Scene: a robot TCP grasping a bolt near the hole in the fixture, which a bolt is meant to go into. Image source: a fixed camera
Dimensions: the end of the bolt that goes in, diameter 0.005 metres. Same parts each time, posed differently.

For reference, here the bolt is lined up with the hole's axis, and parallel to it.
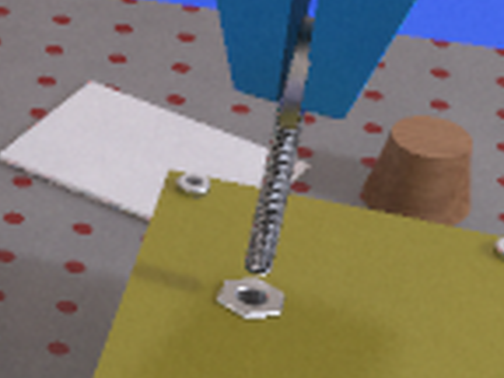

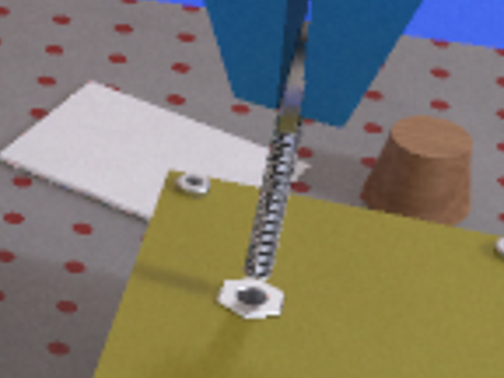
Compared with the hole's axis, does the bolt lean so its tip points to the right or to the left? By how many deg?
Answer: 0°
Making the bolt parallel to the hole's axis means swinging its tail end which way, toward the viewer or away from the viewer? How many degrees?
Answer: 0°
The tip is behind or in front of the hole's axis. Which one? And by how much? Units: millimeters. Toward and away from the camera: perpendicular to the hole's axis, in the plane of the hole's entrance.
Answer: 0.0 mm
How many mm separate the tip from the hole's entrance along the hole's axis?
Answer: 5.0 mm

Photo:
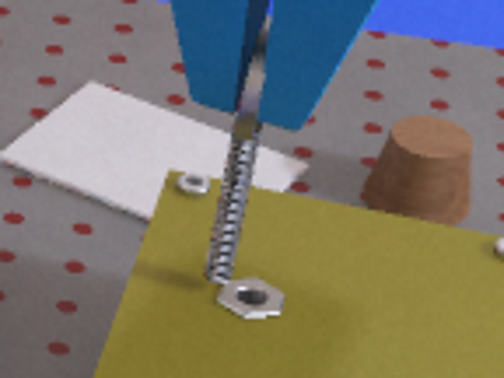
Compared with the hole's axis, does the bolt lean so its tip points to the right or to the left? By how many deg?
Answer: 0°
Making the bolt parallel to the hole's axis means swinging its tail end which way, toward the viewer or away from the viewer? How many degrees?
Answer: 0°
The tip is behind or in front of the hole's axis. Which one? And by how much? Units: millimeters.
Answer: 1.5 mm behind
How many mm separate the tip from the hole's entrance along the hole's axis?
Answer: 1.6 mm

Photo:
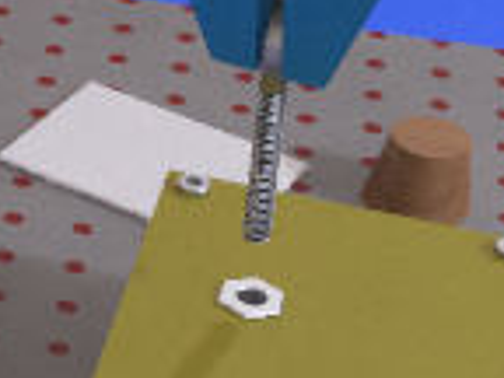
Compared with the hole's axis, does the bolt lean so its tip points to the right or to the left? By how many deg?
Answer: 4° right
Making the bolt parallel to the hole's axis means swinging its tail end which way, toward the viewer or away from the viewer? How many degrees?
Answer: 2° away
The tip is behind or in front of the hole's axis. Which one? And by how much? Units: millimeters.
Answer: 0.3 mm behind
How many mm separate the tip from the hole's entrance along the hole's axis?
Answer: 12.0 mm

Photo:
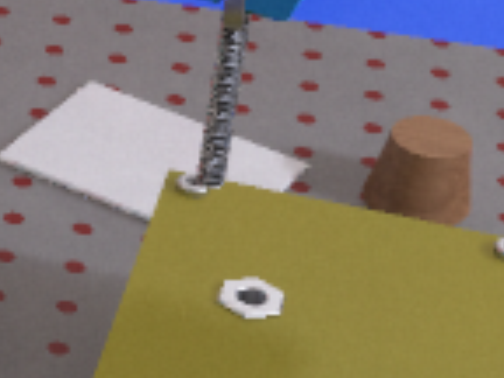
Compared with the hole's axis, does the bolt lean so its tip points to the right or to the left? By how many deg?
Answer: 2° right
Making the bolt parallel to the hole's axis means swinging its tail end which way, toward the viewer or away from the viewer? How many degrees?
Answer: 3° toward
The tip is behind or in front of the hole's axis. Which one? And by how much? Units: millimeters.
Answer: 3.7 mm behind
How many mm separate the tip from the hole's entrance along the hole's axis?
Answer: 19.2 mm

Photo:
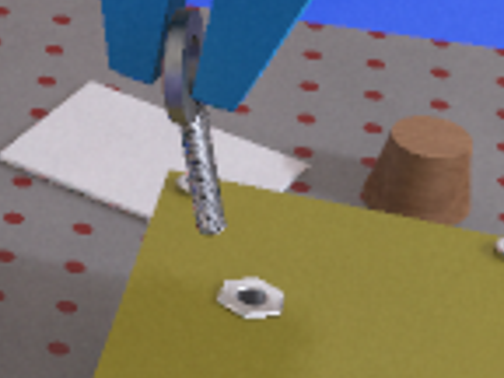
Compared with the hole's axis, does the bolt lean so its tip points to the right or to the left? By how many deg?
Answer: 13° right
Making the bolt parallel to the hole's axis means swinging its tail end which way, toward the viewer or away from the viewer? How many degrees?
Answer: 17° away
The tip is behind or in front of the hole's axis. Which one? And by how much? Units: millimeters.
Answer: 1.1 mm behind
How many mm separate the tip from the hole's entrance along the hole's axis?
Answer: 12.1 mm
